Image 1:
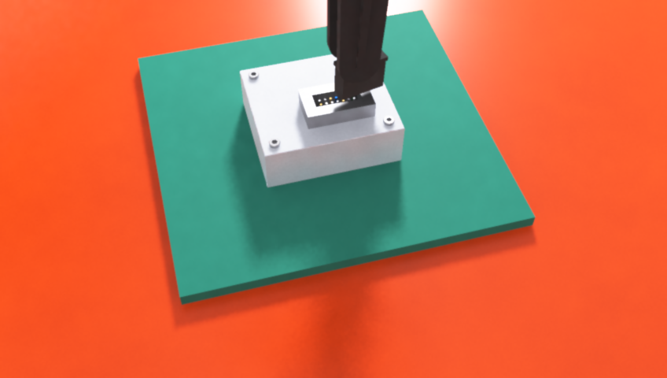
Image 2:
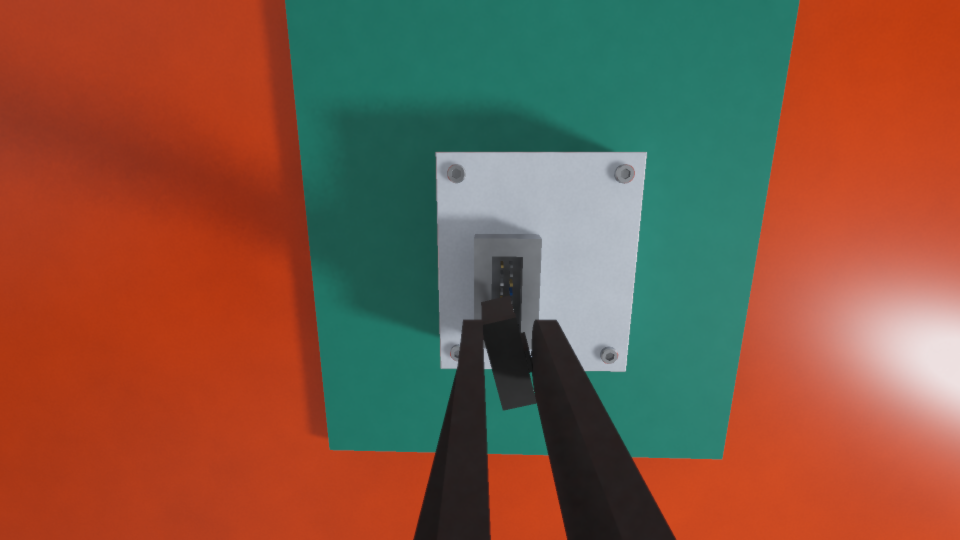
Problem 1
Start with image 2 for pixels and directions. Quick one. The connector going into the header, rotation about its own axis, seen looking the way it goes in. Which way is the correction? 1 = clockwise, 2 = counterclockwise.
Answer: 1

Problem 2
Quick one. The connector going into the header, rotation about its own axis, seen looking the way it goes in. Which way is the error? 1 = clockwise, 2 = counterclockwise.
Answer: 2

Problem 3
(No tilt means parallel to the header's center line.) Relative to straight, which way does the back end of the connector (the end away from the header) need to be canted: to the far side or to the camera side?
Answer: Camera side

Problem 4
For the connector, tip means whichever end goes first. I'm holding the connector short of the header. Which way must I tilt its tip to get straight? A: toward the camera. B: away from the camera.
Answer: B

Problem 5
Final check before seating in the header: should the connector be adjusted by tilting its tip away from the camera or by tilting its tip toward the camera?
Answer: It should be adjusted by tilting its tip 3° away from the camera.

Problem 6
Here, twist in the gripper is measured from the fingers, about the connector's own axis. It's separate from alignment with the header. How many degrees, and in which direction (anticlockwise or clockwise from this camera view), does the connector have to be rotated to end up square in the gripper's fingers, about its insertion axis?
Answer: 14°, clockwise

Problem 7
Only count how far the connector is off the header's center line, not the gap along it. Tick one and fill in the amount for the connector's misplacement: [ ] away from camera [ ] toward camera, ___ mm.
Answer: Away from camera, 9 mm

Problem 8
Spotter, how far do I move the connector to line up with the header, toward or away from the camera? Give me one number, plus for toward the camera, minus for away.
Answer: +9 mm

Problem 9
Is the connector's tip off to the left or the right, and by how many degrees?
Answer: The left, 2°

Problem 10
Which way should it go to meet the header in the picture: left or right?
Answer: Right
